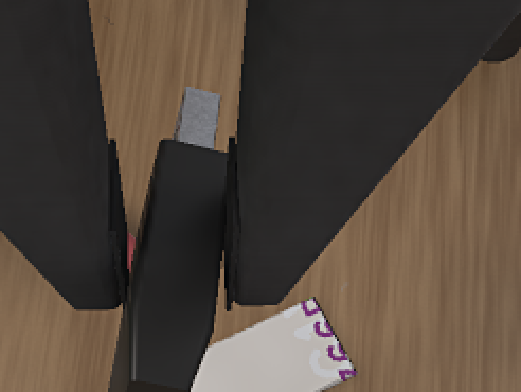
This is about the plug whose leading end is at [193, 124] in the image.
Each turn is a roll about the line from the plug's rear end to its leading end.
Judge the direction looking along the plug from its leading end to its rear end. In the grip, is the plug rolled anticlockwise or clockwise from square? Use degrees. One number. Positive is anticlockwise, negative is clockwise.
+11.9
